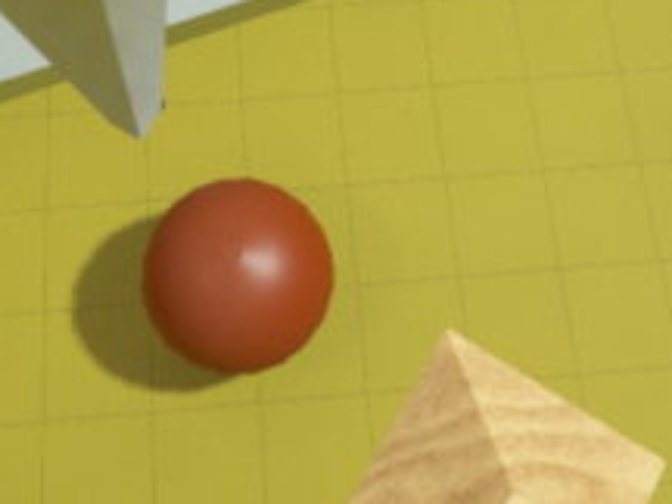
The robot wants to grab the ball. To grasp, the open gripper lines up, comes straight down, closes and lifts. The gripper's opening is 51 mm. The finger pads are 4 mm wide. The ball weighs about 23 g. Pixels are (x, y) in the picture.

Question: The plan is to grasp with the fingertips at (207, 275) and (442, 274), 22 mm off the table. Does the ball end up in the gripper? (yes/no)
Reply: no
